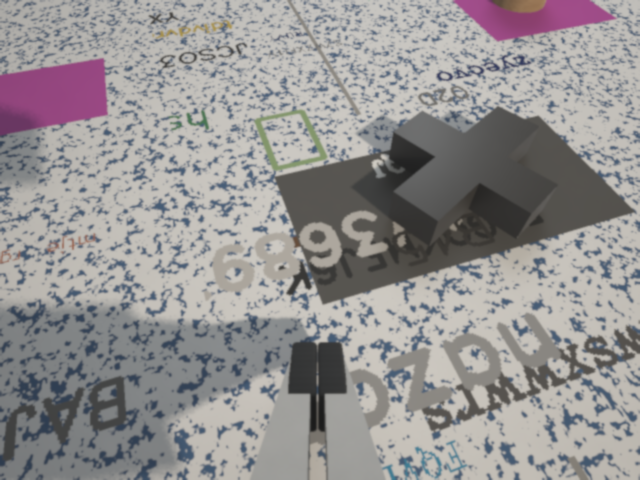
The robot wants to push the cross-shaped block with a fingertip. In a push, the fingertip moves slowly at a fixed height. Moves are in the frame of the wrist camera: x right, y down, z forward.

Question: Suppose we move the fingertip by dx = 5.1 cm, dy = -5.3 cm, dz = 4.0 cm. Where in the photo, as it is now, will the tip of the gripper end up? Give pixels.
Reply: (443, 198)

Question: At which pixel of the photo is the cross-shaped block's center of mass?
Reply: (466, 170)

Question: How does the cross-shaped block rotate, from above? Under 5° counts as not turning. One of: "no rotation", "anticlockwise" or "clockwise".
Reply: no rotation

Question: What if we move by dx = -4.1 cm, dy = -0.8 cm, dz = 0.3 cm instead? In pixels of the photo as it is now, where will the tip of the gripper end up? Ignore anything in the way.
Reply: (188, 329)

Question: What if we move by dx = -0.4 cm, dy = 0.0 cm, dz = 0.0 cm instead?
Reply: (305, 357)

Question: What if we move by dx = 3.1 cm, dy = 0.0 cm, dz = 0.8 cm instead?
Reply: (412, 350)
